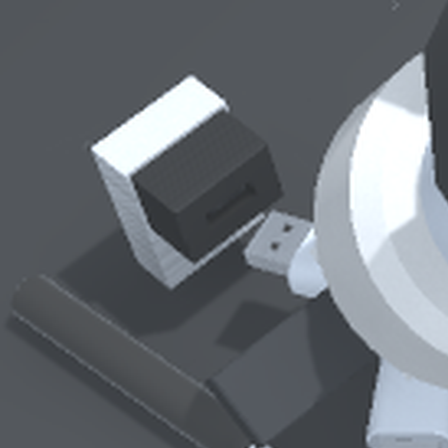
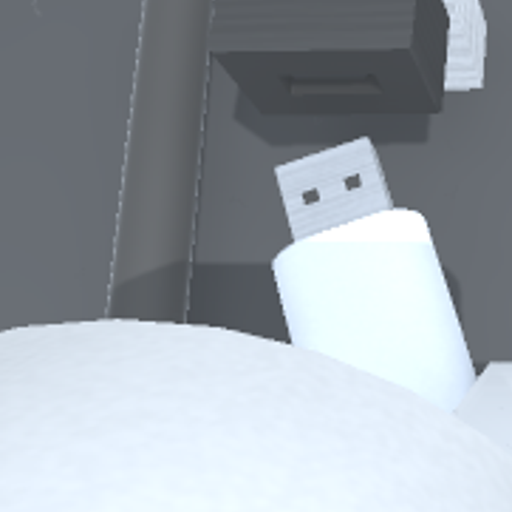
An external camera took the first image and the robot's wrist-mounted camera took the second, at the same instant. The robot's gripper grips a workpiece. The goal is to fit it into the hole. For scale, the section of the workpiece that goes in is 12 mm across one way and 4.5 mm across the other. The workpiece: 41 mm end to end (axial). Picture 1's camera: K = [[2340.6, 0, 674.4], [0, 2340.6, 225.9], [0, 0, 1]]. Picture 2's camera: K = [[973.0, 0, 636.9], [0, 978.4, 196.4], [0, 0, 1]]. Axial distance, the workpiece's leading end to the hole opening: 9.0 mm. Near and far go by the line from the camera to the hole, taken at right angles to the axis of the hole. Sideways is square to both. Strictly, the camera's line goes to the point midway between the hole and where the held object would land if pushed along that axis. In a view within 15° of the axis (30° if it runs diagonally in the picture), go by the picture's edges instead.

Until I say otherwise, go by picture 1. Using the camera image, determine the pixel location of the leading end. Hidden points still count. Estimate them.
[259, 237]
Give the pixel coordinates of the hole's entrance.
[231, 204]
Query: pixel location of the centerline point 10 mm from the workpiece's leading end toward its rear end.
[301, 249]
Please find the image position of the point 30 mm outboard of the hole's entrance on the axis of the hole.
[323, 278]
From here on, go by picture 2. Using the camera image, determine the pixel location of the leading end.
[326, 158]
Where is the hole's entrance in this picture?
[331, 84]
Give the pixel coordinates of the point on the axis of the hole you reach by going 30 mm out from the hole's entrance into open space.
[300, 312]
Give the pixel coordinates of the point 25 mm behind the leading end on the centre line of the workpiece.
[378, 337]
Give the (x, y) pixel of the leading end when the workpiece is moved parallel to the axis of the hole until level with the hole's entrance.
[334, 96]
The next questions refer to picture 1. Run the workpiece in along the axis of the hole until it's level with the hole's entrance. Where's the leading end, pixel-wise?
[232, 215]
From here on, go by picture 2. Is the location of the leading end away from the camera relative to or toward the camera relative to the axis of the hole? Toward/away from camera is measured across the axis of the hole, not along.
away
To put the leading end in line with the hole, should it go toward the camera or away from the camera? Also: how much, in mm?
toward, 3 mm
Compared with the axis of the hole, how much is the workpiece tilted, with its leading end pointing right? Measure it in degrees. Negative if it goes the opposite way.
-19.7
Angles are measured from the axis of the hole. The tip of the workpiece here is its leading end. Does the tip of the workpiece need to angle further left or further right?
Further right
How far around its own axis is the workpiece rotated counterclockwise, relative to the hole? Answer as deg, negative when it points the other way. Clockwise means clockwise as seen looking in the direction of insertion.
-1.7
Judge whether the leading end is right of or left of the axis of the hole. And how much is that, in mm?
right, 1 mm
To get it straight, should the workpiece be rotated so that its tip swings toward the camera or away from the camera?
Toward the camera
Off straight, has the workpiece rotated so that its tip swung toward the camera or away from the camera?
Away from the camera
